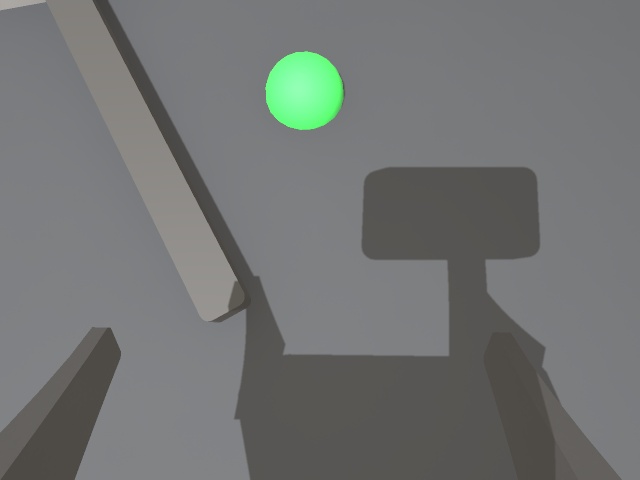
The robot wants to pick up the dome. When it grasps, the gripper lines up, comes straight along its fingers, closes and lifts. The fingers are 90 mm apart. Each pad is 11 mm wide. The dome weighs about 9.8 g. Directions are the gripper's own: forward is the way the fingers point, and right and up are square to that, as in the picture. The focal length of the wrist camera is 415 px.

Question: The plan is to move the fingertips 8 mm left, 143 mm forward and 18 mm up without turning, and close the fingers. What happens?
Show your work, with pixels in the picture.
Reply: Open fingertips: (205, 85) and (387, 88)
Their height above the table: 8 mm
Way in: clear.
The fingers overlap it by 14 mm from their tips.
Width at the pads: 37 mm
Once gripped, the pads press on it about 20° from head-on.
Weight: about 9.8 g
Center of mass: (304, 85)
The pads can hold that.
Answer: It's held firmly, and lifts cleanly.
